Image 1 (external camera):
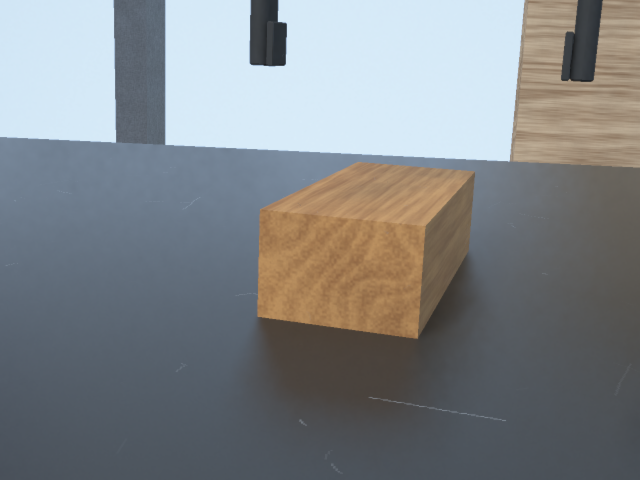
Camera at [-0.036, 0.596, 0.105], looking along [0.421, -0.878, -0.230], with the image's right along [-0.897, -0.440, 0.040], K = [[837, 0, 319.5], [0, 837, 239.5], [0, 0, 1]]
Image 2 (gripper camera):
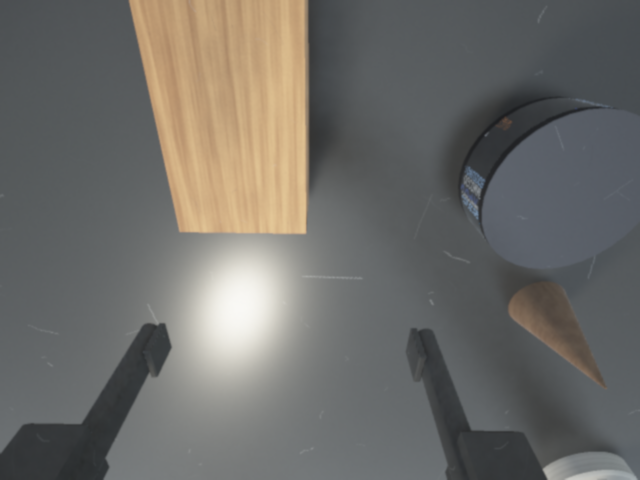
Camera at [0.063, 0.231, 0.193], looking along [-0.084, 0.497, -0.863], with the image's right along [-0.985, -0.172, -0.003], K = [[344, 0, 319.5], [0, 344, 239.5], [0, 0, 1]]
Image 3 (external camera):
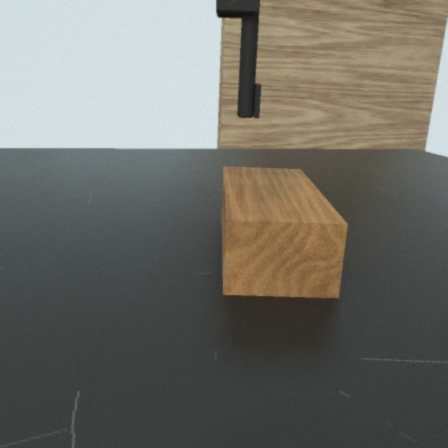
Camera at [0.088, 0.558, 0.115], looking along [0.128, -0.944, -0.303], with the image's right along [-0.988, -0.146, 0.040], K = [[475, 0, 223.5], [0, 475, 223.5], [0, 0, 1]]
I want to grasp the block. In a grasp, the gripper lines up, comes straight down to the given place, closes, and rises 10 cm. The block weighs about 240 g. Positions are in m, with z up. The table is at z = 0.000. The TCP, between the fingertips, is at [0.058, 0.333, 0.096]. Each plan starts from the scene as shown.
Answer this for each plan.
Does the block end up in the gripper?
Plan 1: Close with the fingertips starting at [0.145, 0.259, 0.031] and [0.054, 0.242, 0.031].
Yes
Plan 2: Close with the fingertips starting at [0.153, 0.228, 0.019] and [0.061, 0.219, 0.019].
Yes
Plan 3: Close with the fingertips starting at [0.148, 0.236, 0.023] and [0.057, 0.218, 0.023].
Yes
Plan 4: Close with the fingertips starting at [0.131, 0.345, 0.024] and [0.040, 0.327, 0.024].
No
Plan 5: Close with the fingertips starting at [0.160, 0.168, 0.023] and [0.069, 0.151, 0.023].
No
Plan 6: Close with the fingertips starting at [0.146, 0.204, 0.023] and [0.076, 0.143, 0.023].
No
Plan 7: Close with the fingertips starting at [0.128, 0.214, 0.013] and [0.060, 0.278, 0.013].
No
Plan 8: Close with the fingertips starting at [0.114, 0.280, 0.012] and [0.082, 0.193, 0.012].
No
